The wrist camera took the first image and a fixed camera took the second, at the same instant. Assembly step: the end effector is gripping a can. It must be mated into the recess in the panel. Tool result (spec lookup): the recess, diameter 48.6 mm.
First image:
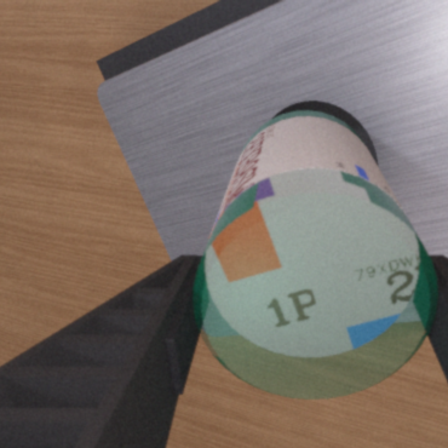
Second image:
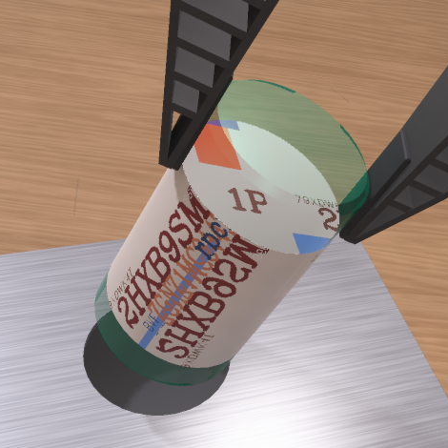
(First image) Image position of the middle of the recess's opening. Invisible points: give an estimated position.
(314, 169)
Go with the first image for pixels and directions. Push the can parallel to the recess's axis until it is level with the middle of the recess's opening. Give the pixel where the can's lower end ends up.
(317, 169)
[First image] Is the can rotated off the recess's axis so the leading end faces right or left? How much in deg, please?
left, 21°
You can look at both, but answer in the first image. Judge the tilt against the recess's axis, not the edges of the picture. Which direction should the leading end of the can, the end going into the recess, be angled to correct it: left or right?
right
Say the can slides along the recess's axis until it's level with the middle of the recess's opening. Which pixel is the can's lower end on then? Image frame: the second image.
(162, 353)
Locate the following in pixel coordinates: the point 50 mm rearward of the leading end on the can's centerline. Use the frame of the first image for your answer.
(309, 241)
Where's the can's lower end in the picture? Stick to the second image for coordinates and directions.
(164, 324)
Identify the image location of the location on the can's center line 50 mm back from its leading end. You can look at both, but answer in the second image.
(234, 224)
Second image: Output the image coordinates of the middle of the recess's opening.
(157, 352)
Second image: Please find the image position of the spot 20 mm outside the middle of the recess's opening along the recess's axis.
(160, 314)
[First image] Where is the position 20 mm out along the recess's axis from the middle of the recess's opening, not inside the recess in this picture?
(295, 185)
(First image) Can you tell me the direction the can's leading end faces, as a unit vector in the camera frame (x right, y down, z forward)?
[0.00, -0.51, 0.86]
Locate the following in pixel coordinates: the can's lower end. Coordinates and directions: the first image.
(304, 181)
